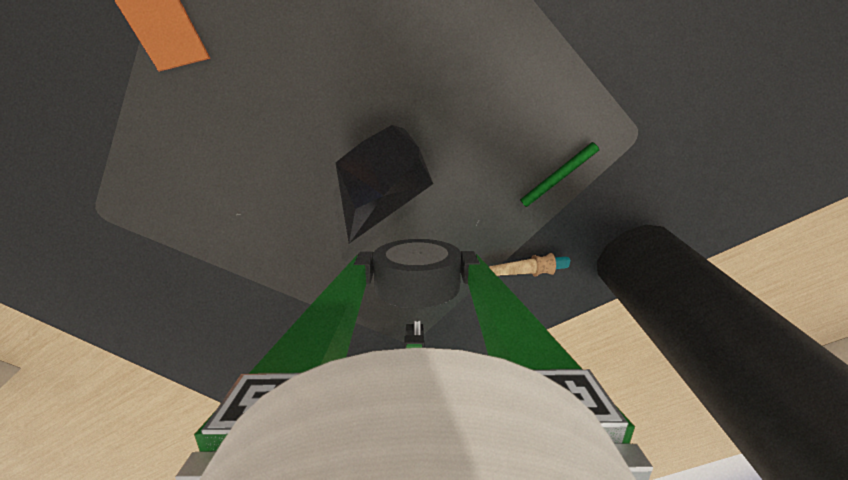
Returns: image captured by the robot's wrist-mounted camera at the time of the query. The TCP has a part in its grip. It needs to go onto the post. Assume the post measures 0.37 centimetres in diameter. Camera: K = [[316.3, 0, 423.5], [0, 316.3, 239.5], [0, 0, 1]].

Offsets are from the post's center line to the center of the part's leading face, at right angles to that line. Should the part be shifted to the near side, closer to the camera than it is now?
No
